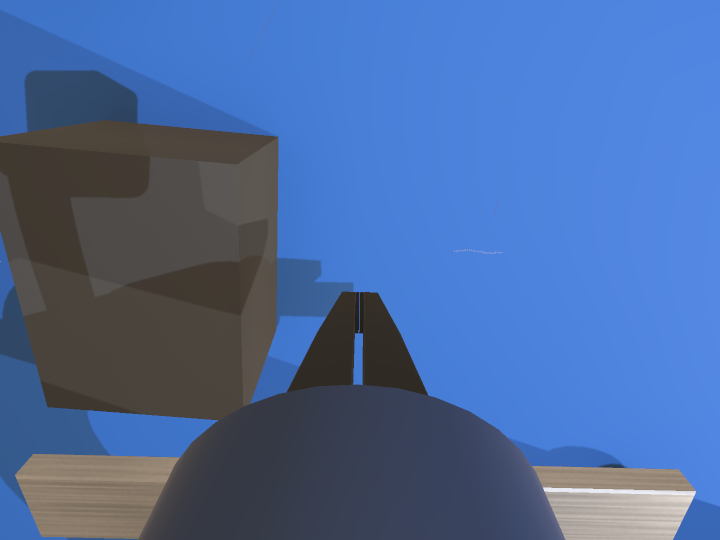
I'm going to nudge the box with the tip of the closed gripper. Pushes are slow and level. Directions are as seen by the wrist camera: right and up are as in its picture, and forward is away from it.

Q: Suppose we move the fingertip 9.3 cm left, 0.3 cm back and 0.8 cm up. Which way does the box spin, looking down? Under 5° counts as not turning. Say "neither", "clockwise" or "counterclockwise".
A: neither

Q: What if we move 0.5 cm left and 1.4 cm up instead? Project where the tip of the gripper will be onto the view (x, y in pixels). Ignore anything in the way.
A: (346, 264)

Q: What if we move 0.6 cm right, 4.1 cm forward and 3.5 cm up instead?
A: (371, 223)

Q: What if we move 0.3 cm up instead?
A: (359, 291)

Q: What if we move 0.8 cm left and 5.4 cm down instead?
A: (338, 434)
